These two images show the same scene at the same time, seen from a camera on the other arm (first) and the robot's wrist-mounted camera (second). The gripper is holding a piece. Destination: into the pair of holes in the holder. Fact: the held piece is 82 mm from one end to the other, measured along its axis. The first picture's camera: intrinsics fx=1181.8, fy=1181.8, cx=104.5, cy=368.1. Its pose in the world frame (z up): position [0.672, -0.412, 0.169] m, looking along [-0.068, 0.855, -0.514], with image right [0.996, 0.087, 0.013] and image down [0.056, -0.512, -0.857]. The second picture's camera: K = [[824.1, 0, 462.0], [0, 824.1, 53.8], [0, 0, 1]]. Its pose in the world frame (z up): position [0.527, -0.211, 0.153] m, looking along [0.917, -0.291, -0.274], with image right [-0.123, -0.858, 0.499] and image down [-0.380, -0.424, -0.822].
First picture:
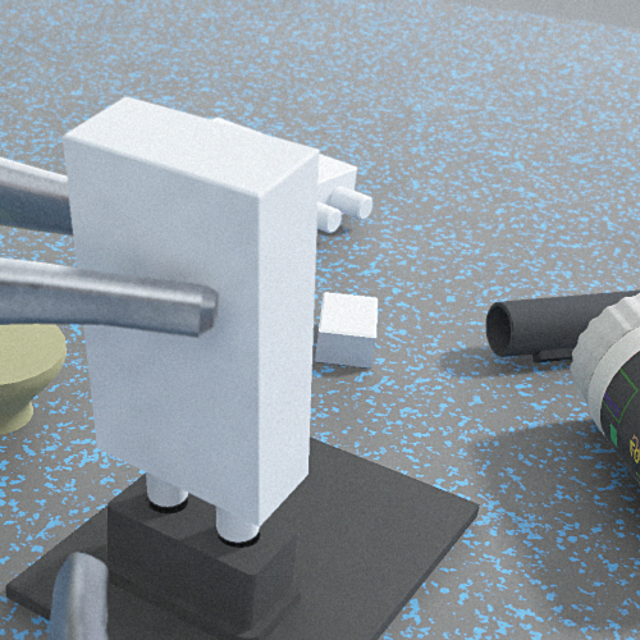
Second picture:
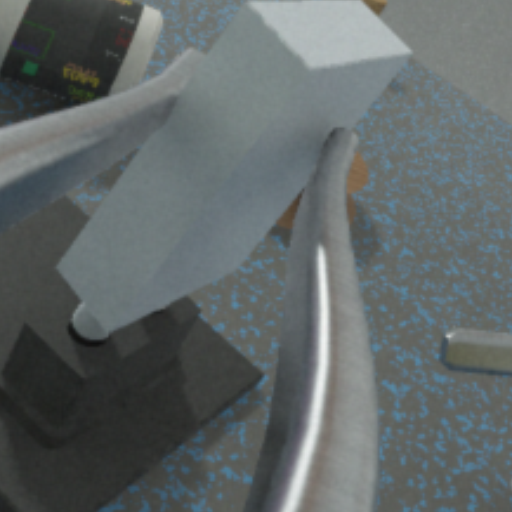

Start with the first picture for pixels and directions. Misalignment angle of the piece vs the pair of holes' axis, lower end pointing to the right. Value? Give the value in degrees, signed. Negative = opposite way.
4.5

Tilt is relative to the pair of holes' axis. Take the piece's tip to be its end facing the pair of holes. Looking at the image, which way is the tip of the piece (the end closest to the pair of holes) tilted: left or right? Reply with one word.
right

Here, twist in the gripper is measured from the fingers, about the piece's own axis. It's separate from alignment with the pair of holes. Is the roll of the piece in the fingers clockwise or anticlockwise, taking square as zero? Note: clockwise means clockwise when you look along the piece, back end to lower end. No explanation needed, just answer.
clockwise

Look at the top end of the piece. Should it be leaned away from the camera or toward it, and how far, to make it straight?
Away from the camera, 7.5 degrees

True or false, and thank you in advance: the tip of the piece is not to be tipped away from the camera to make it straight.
True

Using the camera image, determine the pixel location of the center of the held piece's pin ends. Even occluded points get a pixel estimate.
(202, 511)

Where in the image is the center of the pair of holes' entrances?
(201, 516)

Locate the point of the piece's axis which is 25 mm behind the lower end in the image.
(198, 415)

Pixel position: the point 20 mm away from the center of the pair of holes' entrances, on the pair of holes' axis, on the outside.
(207, 434)

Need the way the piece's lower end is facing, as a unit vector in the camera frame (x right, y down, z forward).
[0.08, 0.79, 0.61]

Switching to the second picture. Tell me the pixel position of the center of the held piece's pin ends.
(122, 309)

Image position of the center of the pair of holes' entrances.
(120, 314)

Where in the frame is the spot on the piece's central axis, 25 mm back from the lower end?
(182, 232)

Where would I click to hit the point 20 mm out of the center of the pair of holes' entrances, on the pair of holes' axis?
(157, 244)

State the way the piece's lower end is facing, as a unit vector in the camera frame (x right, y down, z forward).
[-0.61, 0.73, 0.31]

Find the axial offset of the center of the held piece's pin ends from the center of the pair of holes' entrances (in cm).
0.1

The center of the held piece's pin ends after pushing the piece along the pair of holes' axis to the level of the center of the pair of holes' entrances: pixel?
(120, 314)

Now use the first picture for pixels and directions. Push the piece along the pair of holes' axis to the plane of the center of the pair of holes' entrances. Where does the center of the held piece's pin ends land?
(201, 516)
